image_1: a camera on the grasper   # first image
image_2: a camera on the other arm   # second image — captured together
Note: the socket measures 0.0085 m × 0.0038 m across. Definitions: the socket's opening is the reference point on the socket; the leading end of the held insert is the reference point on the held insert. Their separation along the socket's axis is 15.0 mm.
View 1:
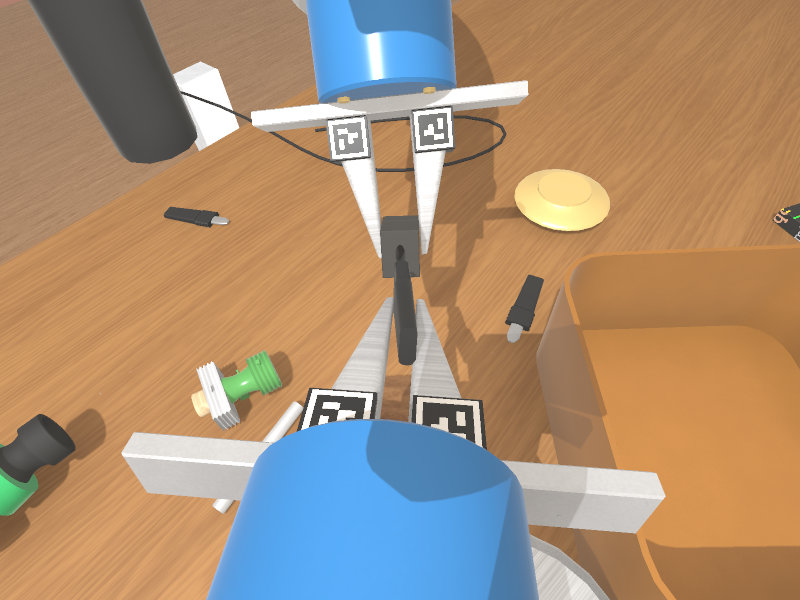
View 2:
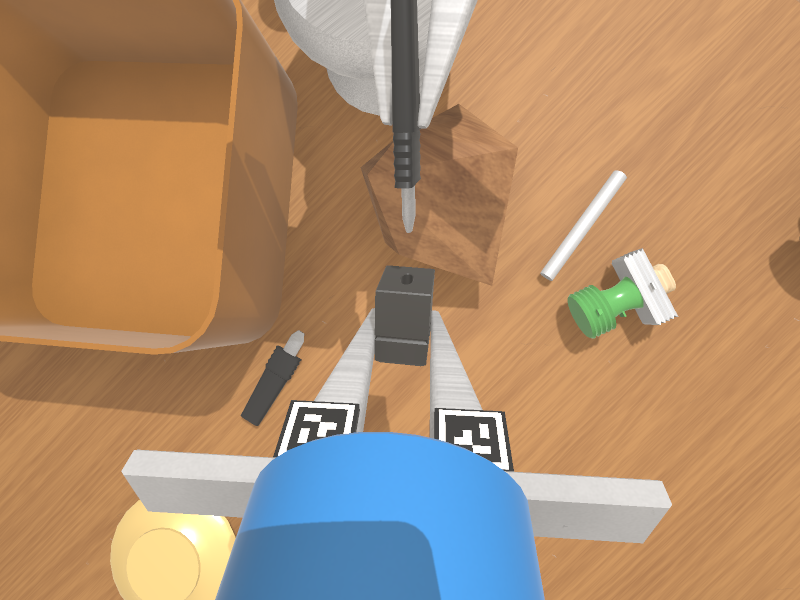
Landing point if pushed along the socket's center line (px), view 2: (406, 278)
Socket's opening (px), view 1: (400, 254)
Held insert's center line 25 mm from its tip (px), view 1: (402, 295)
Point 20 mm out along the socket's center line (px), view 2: (410, 214)
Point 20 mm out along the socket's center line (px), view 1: (398, 272)
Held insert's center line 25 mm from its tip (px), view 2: (407, 140)
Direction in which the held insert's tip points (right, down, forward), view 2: [0.03, 0.91, 0.42]
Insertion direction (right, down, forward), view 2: [-0.04, 0.90, 0.43]
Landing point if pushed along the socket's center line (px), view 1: (400, 255)
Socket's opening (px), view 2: (407, 278)
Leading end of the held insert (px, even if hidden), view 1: (399, 268)
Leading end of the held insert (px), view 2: (409, 230)

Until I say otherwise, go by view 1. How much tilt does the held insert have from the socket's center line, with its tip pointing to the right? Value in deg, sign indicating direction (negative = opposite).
-3.9

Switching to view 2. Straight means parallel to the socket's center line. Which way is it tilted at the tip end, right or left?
right

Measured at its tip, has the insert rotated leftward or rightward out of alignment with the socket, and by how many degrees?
Rightward, 3.9°

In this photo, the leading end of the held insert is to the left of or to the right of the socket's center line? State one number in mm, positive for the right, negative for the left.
0
